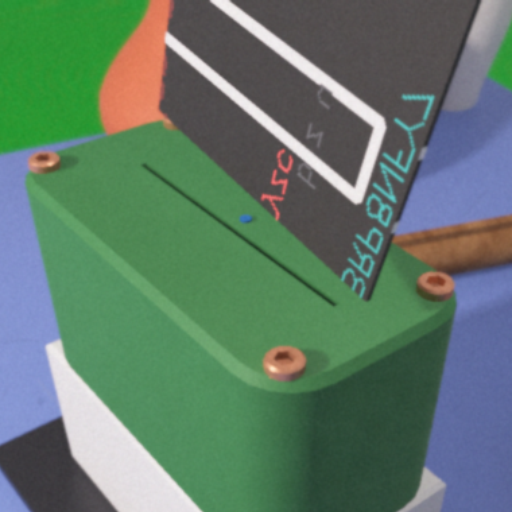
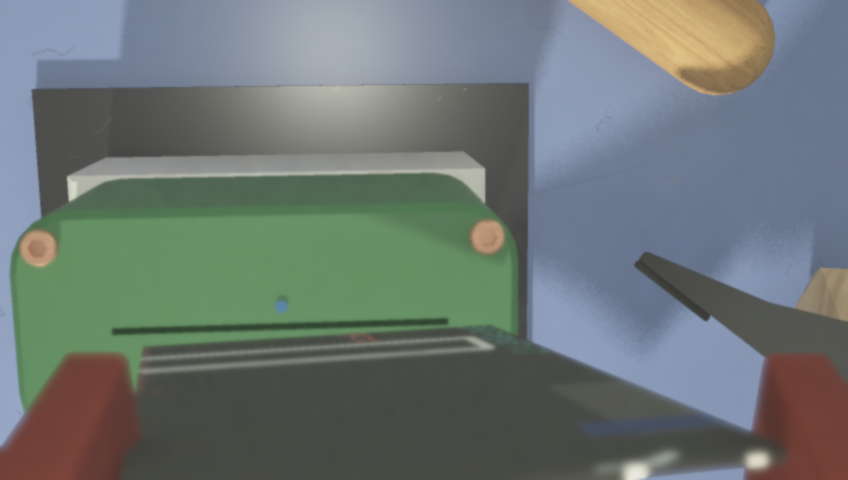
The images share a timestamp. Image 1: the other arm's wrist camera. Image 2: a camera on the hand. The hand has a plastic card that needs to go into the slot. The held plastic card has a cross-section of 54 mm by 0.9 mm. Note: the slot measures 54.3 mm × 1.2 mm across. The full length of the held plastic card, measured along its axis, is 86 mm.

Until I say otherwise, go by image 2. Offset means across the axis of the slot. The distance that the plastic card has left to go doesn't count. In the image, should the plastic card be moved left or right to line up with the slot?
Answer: Left
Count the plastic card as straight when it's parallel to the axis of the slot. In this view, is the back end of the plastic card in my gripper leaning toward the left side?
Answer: No
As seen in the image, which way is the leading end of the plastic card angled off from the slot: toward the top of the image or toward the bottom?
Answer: bottom
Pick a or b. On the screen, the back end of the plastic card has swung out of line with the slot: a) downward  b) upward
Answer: b
